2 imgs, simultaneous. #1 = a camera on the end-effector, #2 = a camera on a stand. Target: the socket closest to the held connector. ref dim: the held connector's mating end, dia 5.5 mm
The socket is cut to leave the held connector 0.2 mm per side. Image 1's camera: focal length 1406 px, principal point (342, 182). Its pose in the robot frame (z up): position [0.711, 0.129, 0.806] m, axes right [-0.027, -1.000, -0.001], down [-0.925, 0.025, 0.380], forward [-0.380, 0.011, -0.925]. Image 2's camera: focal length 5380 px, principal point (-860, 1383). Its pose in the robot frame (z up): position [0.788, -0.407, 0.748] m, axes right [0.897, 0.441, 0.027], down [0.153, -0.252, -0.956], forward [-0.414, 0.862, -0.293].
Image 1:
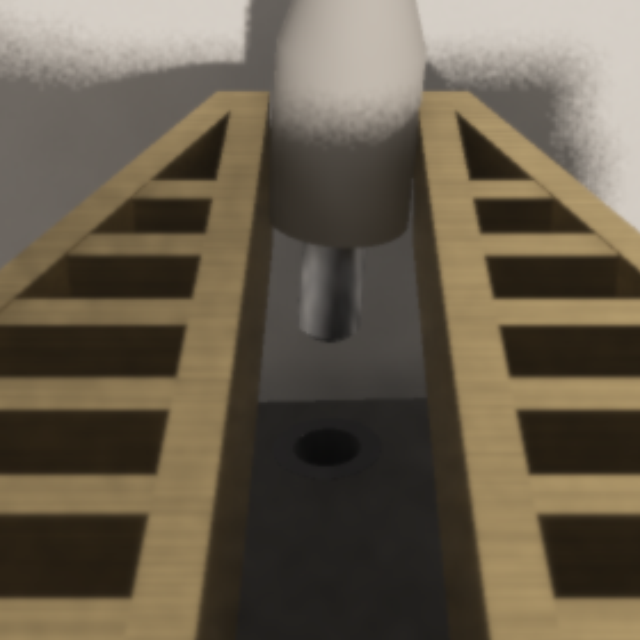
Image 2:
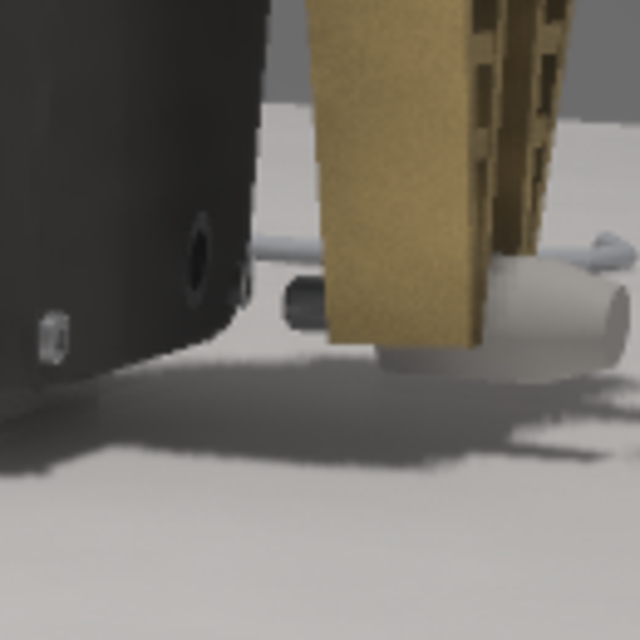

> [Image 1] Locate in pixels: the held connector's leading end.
(327, 331)
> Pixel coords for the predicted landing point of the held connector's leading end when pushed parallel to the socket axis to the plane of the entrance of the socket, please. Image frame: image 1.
(331, 426)
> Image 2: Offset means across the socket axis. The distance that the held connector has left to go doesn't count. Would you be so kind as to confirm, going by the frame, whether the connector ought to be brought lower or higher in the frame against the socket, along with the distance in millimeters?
Higher, 3 mm
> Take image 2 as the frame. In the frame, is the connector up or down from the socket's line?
It's down from the line in the frame.
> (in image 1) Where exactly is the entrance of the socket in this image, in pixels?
(327, 447)
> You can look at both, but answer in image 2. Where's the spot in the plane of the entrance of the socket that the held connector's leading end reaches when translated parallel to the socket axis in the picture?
(193, 295)
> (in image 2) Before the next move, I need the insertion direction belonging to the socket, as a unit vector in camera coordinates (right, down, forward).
[-0.90, -0.15, 0.41]
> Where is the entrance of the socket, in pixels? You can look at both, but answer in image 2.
(197, 260)
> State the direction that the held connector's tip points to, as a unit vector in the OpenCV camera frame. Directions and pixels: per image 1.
[-0.08, 0.92, 0.38]
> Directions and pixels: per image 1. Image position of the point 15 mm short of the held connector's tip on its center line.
(341, 173)
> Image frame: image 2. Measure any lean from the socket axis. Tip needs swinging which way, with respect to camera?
Toward the camera.
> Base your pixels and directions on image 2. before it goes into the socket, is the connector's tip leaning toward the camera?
no
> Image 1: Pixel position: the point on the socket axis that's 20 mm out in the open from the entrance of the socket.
(319, 241)
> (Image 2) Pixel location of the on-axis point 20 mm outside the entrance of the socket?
(396, 273)
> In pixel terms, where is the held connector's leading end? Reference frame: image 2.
(289, 301)
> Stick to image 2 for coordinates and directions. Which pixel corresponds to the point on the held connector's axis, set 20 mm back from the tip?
(484, 316)
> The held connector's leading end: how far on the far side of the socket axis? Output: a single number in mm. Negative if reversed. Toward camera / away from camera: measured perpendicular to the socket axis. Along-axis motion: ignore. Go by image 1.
3
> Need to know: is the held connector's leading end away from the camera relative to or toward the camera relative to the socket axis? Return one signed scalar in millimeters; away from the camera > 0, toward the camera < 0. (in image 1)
3
